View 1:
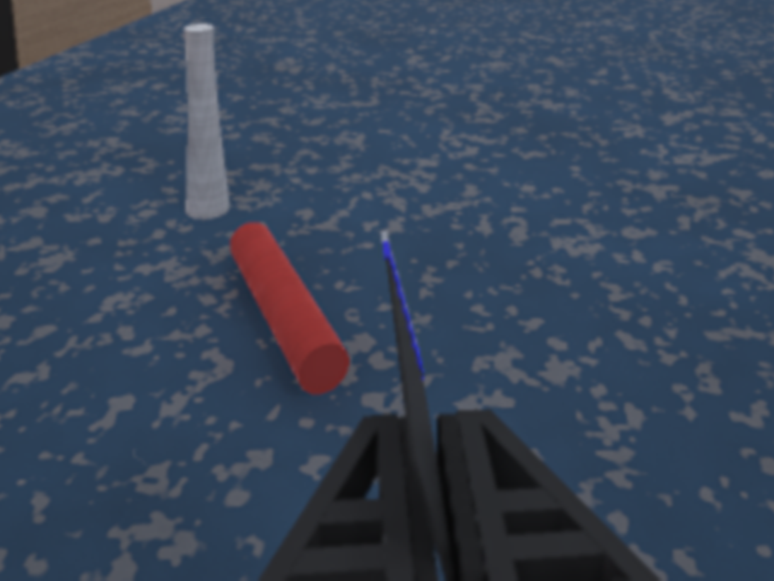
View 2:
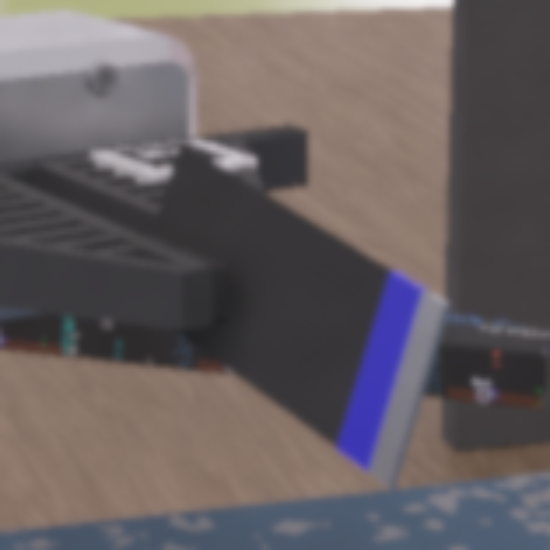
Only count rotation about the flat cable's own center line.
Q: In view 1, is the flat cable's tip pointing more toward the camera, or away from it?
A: Away
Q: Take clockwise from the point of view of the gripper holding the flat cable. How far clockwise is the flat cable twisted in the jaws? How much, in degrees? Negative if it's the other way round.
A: -15
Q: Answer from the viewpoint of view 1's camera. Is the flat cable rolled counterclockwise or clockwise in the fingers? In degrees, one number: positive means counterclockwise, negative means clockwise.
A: 15
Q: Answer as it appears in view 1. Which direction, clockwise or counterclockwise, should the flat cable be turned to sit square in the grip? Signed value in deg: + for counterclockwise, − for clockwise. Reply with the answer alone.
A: -15
